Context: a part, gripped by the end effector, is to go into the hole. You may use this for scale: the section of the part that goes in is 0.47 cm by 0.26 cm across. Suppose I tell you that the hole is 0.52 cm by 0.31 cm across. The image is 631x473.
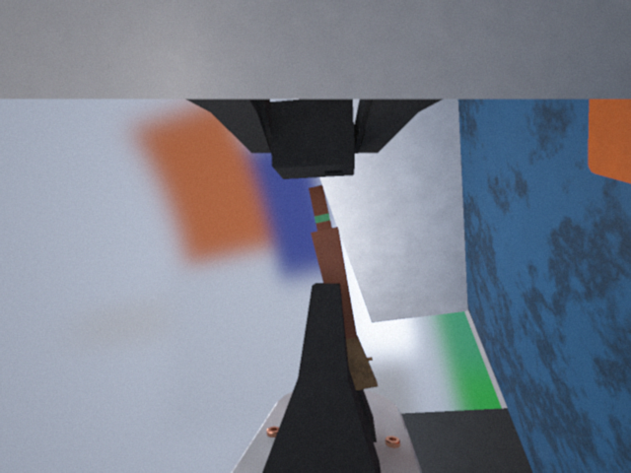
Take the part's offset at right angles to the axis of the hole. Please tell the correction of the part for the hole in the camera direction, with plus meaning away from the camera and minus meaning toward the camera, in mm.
-9.8 mm
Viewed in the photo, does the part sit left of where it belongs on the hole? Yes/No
Yes
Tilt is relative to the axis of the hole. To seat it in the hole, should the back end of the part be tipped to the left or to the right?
left
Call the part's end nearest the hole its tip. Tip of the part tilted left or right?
Left
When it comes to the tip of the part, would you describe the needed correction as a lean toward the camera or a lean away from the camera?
Toward
